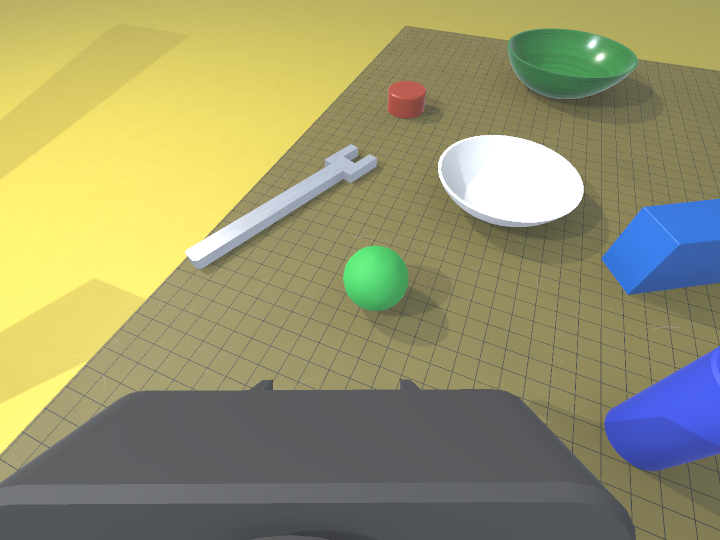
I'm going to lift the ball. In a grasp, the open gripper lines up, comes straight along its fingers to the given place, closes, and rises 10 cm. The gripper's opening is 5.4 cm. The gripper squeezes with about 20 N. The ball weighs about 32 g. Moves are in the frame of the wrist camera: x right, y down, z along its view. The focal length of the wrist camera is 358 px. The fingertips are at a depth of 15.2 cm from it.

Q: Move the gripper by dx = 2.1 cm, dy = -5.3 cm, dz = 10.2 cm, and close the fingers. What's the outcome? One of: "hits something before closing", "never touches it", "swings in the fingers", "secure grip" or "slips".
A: secure grip
